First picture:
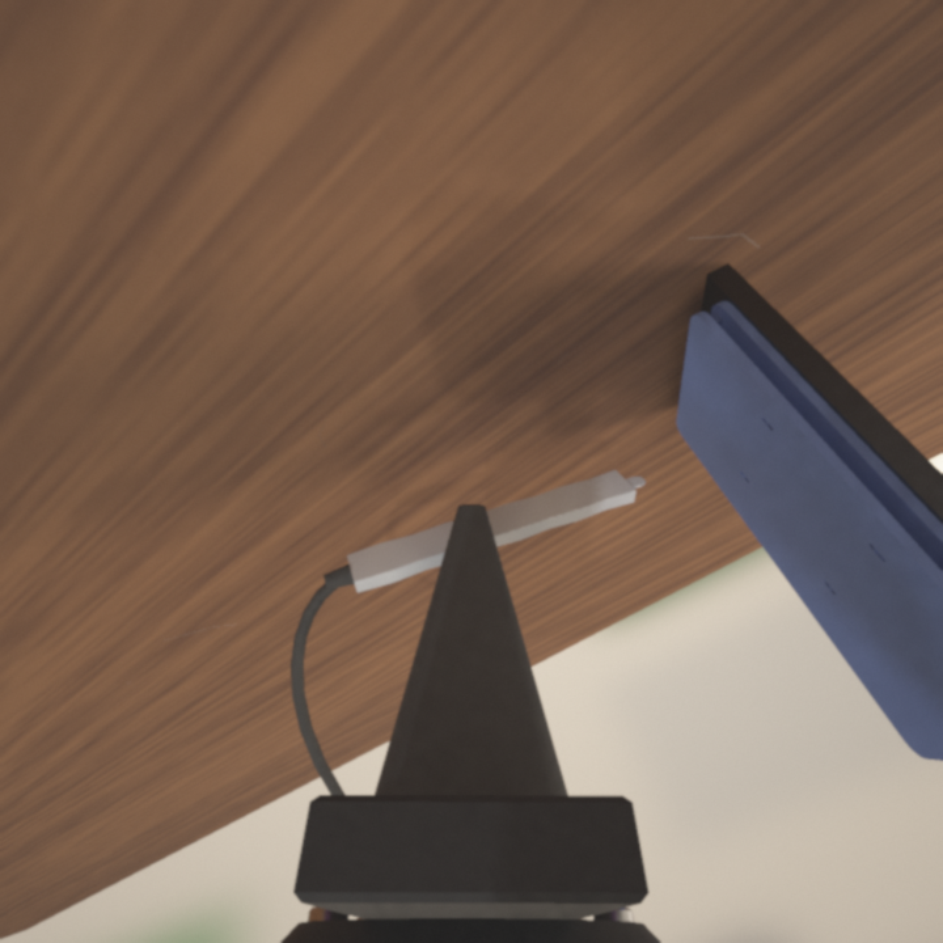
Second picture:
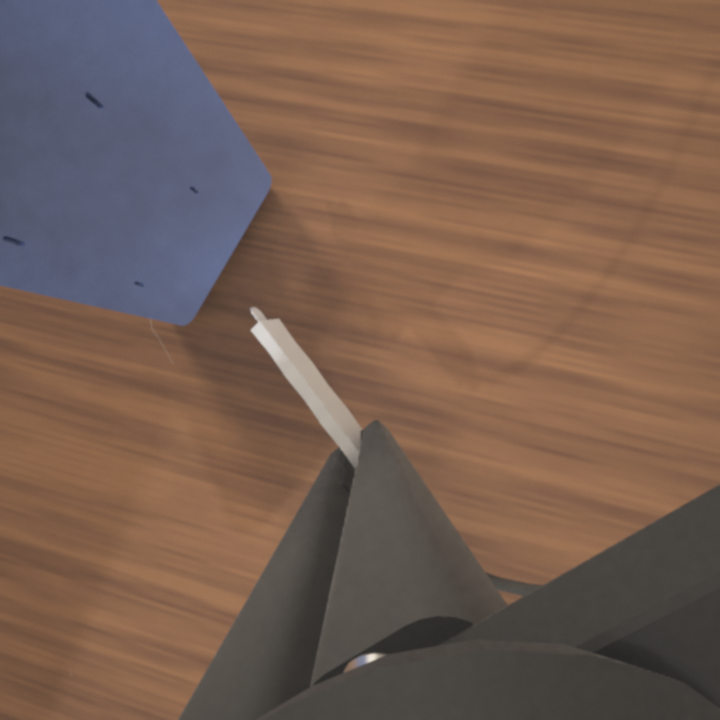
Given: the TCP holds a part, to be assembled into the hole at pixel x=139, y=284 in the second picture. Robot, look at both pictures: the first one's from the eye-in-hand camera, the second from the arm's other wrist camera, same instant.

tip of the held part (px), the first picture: (643,479)
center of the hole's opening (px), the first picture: (767,424)
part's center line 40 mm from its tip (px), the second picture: (339,423)
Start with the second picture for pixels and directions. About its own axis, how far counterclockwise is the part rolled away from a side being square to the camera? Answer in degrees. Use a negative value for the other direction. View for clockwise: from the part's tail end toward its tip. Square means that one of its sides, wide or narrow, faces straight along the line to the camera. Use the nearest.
30
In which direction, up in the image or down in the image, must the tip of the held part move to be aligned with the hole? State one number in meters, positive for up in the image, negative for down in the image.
-0.0109
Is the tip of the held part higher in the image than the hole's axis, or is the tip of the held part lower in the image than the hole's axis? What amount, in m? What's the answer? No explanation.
higher, 0.0109 m
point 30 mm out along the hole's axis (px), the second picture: (228,339)
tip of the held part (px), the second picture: (253,308)
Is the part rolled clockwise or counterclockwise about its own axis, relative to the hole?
counterclockwise
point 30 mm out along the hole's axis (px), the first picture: (651,478)
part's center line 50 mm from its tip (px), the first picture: (467,536)
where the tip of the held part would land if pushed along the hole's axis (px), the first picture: (746,430)
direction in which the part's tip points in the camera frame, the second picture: [-0.61, -0.78, 0.11]
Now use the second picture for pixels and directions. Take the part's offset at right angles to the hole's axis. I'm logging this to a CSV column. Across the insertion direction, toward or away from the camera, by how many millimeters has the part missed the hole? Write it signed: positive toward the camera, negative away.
-3.7
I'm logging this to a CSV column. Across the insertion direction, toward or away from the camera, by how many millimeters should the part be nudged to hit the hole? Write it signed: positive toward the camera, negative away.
3.7
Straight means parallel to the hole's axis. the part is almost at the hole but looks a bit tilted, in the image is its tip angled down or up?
its tip is angled up.
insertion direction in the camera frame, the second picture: [-0.85, -0.52, 0.11]
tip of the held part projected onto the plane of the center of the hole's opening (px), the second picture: (168,256)
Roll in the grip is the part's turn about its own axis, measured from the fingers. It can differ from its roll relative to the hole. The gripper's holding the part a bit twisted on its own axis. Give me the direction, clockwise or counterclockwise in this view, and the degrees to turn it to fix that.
Clockwise, 9°
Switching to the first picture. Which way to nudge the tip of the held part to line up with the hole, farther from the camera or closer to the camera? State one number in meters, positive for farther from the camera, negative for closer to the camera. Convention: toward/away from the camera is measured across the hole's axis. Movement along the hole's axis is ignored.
-0.0115
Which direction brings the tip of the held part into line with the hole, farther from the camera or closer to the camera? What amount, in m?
closer, 0.0115 m
